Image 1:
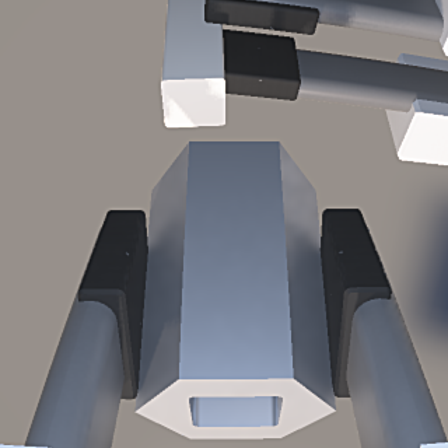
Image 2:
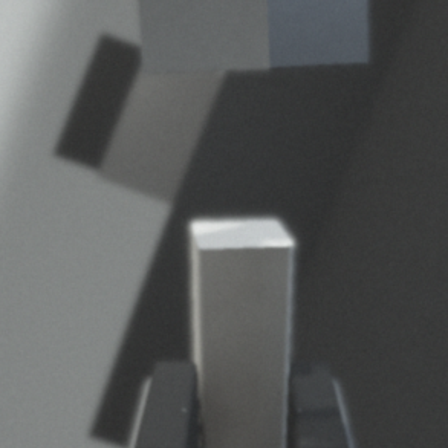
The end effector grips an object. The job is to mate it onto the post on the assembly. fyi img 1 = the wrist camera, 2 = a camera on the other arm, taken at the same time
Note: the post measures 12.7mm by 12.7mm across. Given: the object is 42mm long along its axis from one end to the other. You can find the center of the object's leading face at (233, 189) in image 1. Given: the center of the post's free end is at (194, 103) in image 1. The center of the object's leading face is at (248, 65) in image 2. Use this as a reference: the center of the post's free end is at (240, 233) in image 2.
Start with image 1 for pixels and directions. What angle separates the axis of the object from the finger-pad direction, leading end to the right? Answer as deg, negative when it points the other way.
0
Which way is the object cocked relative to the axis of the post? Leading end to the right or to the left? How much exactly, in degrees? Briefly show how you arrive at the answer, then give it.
Leading end at (233, 189)
30 mm back along its center line: (235, 340)
If it were straight, that would be at (241, 335)
The difference has a component of 6.4 px to the left
At about 6.54 px/mm, that's 6.4 / 6.54 = 1.0 mm
Its back end leans asin(1.0 / 30) = 2° that way, so its leading end points to the right
=> Right, 2°
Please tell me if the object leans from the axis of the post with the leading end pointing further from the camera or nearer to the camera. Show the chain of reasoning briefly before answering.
Leading end at (233, 189)
30 mm back along its center line: (235, 340)
If it were straight, that would be at (241, 335)
The difference has a component of 5.0 px further from the camera
At about 3.18 px/mm, that's 5.0 / 3.18 = 1.6 mm
Its back end leans asin(1.6 / 30) = 3° that way, so its leading end points nearer to the camera
=> Nearer
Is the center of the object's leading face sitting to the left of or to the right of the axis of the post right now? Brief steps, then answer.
Leading end at (233, 189), post at (194, 103)
Gap along the axis ≈ 23.7 mm
Pushed straight on, it lands at (229, 103)
Its miss has a component of 35.5 px to the right
Scale that way ≈ 4.91 px/mm
Offset = 35.5 / 4.91 = 7.2 mm
=> Right
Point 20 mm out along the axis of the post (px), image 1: (193, 174)
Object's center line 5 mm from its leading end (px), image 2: (246, 25)
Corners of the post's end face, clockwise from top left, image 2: (191, 222), (276, 219), (294, 245), (198, 249)
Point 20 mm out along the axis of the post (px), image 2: (241, 89)
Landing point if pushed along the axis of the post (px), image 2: (246, 249)
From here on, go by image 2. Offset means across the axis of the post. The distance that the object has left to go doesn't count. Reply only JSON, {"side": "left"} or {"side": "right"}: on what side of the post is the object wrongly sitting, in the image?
{"side": "right"}
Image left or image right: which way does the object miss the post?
Image right
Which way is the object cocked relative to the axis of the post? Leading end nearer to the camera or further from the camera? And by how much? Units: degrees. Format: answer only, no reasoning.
Nearer, 1°
